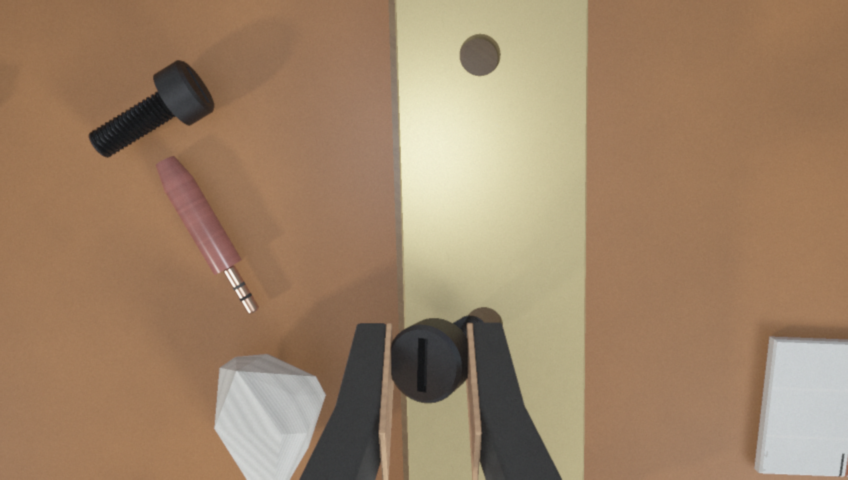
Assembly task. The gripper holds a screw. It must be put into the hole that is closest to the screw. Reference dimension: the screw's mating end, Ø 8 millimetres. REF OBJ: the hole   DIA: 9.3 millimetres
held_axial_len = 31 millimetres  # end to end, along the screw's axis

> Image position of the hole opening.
(483, 326)
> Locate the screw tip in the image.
(471, 331)
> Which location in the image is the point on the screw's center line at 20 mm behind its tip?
(441, 351)
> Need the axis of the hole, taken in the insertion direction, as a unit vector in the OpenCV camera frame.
[0.01, -0.14, 0.99]
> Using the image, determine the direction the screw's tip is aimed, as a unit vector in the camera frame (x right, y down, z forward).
[0.37, -0.08, 0.93]
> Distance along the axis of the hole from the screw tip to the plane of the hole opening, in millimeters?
4.3 mm
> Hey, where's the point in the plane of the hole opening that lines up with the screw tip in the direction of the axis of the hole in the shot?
(470, 326)
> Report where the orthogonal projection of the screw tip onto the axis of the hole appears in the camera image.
(485, 331)
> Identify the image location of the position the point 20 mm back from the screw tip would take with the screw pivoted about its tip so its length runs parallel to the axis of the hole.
(477, 359)
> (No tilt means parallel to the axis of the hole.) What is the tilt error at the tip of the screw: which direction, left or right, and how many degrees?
Right, 20°
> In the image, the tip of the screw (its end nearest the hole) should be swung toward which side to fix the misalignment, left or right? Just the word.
left
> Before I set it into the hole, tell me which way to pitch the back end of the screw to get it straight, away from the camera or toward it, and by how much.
Away from the camera by 8°
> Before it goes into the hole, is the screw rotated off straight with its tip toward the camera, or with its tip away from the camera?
It's rotated with its tip away from the camera.
